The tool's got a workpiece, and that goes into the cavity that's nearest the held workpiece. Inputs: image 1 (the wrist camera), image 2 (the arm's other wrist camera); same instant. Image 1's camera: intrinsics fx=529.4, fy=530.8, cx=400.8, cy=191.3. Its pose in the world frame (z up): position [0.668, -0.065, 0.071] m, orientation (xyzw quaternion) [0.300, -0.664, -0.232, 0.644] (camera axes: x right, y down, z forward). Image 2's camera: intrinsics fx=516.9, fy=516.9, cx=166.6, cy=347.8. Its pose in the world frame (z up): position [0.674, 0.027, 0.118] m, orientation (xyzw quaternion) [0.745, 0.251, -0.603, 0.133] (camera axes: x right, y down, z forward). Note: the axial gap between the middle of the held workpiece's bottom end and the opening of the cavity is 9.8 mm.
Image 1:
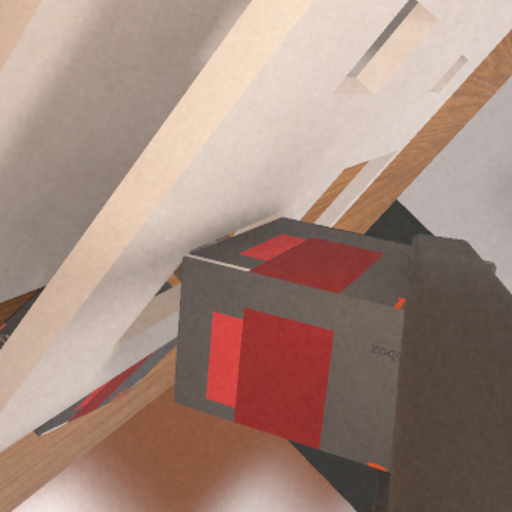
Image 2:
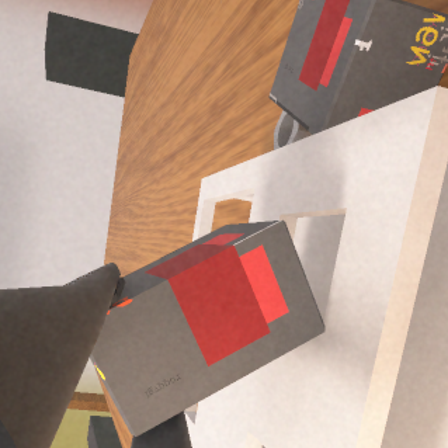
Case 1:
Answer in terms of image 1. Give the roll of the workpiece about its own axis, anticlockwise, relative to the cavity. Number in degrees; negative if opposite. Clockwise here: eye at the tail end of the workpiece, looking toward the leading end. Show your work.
Across its leading end, its midline runs from (227, 354) to (237, 236)
Matched to the cavity, that would run from (227, 354) to (237, 236)
So it's rolled about 0°
Answer: 0
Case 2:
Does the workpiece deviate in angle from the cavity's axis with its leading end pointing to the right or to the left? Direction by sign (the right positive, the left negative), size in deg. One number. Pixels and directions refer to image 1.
-26
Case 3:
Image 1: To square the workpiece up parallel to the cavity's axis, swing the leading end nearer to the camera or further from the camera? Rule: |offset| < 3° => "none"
nearer
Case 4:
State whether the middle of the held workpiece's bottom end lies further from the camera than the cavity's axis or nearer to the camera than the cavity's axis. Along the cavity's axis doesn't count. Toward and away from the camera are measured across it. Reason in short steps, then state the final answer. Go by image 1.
Image 1: leading end at (232, 296), cavity at (206, 272)
Image 2: leading end at (273, 271), cavity at (298, 266)
Let g be the gap along the axis, d the offset away from image 1's camera, and s the offset to the right in image 1
s ≈ 0.3 mm
In image 1 it looks 8.7 mm out along the axis: 0.98 g + 0.2 d = 8.7
In image 2 it looks 2.7 mm across the axis (down is positive): -0.58 d + 0.82 s = 2.7
Solving: g = 9.7 mm, d = -4.2 mm
Answer: nearer
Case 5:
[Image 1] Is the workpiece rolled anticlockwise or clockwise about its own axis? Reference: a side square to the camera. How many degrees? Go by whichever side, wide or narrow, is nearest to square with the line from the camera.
27° anticlockwise
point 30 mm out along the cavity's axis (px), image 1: (287, 355)
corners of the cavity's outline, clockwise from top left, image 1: (191, 250), (284, 210), (217, 288), (109, 351)
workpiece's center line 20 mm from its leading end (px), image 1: (304, 315)
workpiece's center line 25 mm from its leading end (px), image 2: (204, 308)
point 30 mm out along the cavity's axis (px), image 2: (210, 252)
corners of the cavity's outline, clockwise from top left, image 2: (280, 214), (346, 207), (321, 331), (262, 310)
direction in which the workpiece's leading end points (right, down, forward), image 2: [0.87, -0.47, 0.13]
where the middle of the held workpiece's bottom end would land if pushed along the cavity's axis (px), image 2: (301, 276)
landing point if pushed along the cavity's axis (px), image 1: (205, 269)
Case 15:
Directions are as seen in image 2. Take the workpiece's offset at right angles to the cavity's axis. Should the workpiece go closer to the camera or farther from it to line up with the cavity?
Farther
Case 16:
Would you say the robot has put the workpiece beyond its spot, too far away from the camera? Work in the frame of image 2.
No
